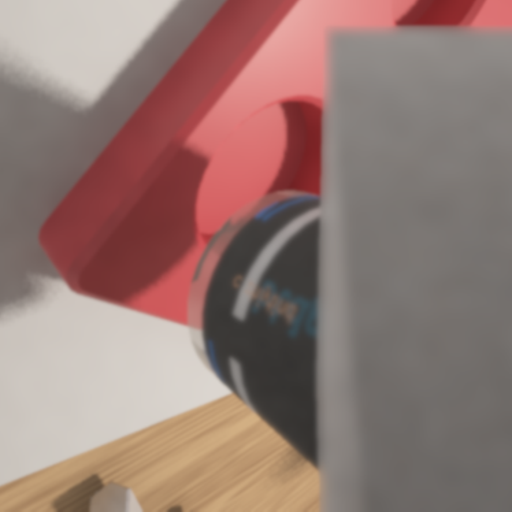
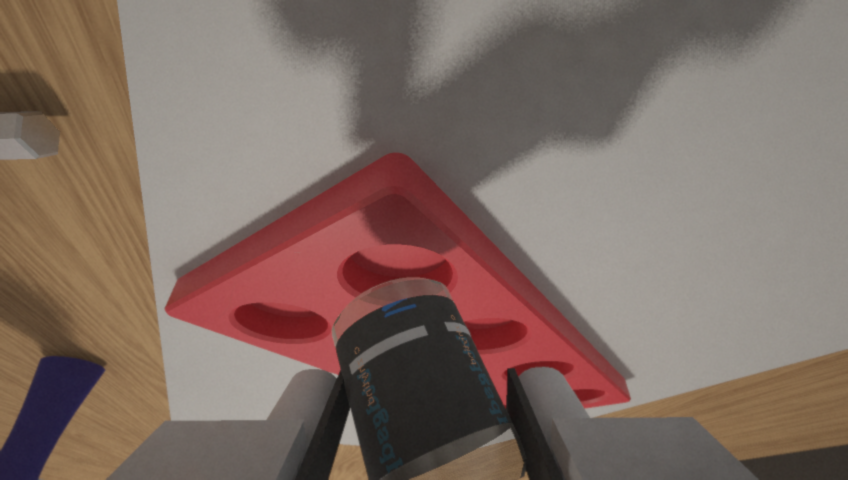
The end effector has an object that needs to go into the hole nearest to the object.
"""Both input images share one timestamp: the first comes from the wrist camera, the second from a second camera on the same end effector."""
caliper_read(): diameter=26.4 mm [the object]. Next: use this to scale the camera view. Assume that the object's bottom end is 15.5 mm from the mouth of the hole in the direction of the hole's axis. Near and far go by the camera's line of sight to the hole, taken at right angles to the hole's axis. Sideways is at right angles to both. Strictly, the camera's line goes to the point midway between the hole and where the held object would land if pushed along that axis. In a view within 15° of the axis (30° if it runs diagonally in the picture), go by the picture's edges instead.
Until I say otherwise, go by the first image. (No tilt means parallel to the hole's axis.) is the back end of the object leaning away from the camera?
no
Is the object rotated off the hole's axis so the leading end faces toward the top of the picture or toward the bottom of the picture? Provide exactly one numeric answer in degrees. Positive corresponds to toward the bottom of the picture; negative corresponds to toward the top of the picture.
11
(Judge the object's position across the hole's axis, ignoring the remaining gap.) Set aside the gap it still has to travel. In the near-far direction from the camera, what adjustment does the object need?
Move it farther from the camera.
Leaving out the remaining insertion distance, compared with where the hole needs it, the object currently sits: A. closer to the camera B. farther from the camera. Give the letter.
A
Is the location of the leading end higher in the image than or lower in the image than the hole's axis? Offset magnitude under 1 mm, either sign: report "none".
Lower
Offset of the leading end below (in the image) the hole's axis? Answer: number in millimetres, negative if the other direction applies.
11.8
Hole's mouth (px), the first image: (279, 188)
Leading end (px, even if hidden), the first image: (271, 285)
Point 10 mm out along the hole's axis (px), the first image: (319, 217)
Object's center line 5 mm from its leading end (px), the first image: (293, 296)
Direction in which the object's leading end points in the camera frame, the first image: [-0.62, -0.15, 0.77]
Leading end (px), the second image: (390, 308)
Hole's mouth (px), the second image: (397, 279)
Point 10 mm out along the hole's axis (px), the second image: (396, 313)
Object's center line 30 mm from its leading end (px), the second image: (443, 453)
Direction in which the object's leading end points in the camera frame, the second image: [-0.36, -0.75, 0.56]
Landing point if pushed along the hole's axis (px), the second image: (393, 250)
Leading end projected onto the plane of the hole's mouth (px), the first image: (208, 226)
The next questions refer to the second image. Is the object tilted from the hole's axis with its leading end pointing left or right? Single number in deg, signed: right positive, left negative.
-21
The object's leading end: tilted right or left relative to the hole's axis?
Left
